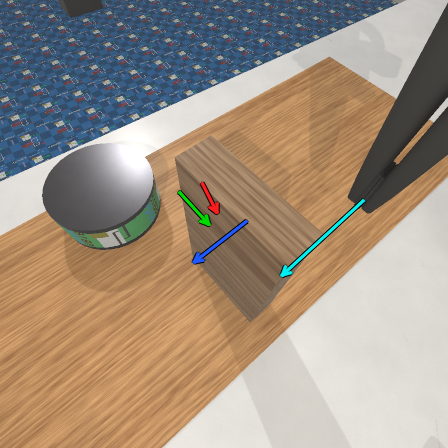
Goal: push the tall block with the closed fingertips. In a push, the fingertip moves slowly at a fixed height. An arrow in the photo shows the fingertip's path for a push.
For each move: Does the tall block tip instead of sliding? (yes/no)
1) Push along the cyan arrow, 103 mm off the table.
yes
